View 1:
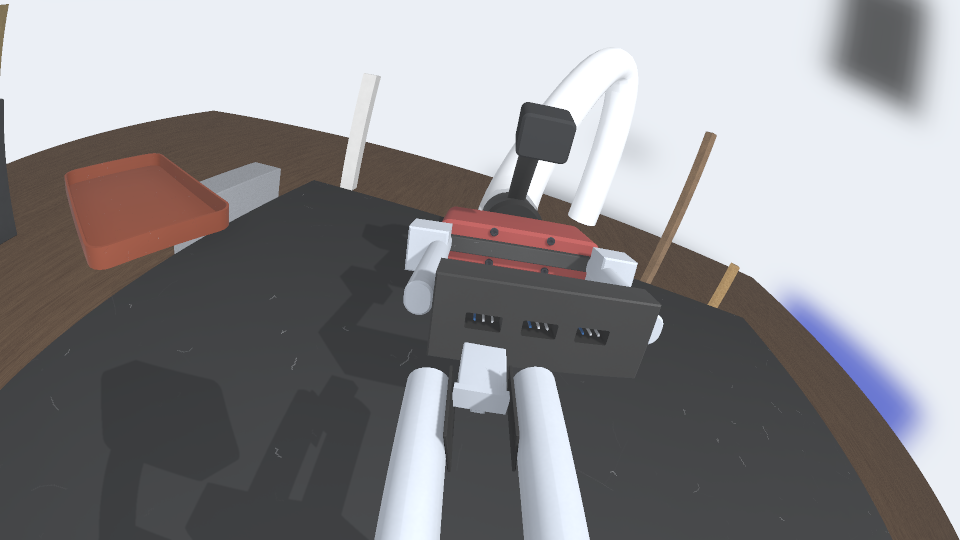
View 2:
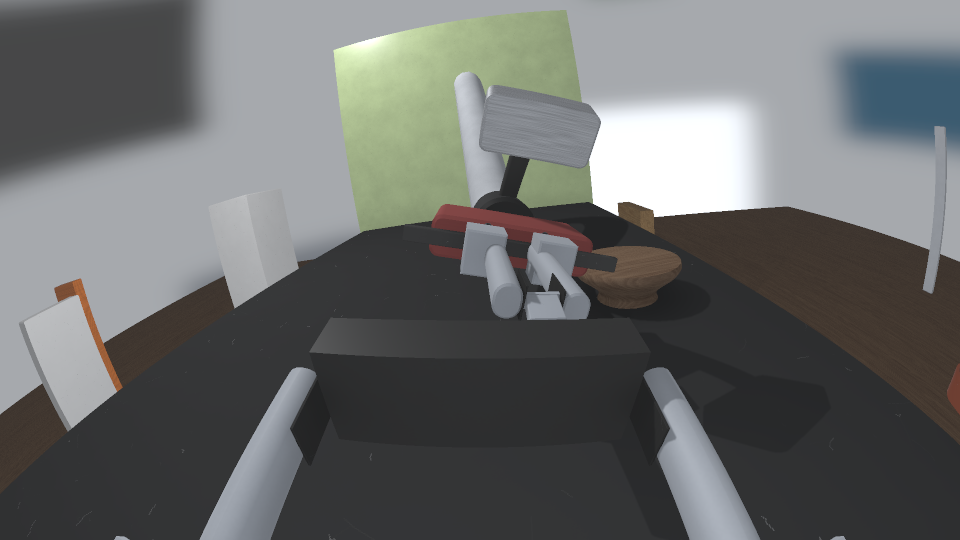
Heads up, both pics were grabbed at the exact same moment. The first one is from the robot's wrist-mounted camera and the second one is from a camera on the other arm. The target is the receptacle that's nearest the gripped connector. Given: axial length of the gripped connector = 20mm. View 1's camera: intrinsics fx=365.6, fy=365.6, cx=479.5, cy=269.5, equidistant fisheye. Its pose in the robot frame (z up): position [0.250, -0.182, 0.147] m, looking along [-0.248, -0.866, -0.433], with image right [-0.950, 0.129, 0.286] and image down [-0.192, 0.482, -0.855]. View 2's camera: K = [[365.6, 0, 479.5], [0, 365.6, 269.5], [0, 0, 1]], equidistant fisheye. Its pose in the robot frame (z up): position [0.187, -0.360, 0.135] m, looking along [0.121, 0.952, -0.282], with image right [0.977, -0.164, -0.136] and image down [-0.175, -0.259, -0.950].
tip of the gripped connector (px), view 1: (483, 352)
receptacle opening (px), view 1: (483, 322)
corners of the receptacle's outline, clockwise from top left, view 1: (466, 312), (503, 317), (500, 332), (463, 327)
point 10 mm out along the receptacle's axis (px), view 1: (483, 337)
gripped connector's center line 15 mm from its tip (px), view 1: (481, 387)
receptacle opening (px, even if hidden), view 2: (559, 363)
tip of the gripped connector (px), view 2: (548, 325)
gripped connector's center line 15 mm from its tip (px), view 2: (542, 305)
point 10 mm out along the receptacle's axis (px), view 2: (553, 342)
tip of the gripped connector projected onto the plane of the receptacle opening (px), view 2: (558, 363)
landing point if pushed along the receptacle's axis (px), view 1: (483, 322)
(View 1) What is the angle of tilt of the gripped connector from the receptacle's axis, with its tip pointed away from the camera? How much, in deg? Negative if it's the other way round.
-3.9
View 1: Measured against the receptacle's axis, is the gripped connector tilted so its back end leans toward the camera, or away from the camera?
away
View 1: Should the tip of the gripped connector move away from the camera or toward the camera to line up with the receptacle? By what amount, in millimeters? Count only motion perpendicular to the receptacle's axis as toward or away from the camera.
0.0 mm
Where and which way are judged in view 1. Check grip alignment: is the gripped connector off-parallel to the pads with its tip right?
yes
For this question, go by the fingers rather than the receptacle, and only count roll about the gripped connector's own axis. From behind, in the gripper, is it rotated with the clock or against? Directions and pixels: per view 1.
with
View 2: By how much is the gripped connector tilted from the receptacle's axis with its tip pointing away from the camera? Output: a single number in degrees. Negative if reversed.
-4.5
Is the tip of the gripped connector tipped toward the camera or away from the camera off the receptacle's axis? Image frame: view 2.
toward
